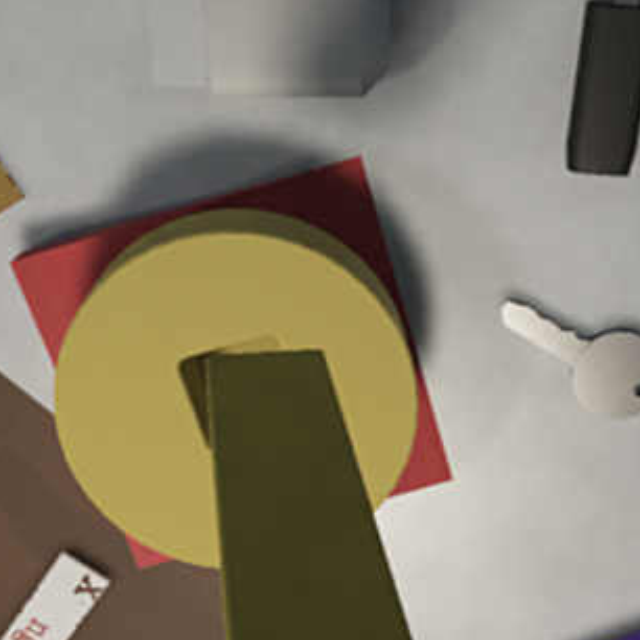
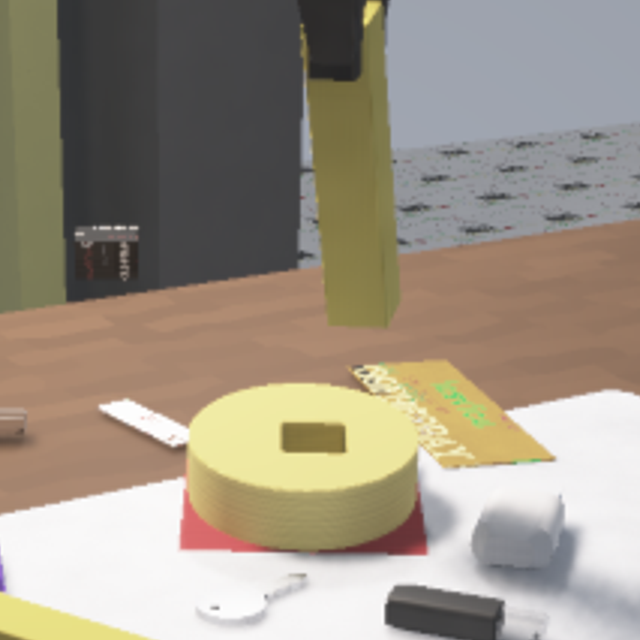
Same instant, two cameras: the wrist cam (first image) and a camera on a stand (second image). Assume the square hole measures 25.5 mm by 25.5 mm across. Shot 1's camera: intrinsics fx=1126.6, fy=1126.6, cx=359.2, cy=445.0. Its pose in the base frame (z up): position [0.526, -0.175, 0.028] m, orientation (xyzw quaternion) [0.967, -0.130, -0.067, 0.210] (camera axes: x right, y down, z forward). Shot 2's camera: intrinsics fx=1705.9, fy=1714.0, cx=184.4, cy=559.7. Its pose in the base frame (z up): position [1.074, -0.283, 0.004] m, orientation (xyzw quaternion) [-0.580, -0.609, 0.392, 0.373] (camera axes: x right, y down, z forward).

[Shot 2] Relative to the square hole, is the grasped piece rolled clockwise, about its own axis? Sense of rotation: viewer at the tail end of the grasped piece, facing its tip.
Yes
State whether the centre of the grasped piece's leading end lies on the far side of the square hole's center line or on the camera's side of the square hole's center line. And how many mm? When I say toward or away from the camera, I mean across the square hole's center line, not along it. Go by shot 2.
13 mm to the camera's side
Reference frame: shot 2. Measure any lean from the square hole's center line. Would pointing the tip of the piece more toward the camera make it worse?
No
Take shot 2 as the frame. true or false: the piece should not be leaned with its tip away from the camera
true
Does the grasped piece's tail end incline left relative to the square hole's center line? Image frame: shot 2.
Yes
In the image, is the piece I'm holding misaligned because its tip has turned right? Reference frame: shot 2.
Yes
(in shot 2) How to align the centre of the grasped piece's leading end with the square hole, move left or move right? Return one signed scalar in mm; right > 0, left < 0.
-17
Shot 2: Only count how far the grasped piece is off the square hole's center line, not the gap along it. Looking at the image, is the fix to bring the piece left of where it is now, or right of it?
The fix is to bring it left.
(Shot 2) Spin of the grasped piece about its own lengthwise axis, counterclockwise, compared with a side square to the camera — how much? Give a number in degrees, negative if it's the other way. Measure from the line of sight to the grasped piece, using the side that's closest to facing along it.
-16
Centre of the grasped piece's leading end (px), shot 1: (266, 405)
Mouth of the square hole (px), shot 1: (242, 393)
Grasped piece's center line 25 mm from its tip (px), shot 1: (278, 468)
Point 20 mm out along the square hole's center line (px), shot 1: (238, 424)
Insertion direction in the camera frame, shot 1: [-0.05, -0.39, 0.92]
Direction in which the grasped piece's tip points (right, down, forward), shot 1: [-0.15, -0.47, 0.87]
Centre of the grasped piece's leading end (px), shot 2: (364, 312)
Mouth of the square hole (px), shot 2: (314, 437)
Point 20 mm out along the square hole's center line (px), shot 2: (315, 390)
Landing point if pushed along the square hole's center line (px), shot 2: (357, 454)
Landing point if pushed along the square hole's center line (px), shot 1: (273, 318)
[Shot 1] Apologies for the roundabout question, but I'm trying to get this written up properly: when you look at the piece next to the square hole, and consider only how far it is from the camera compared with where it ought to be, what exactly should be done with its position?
Move it farther from the camera
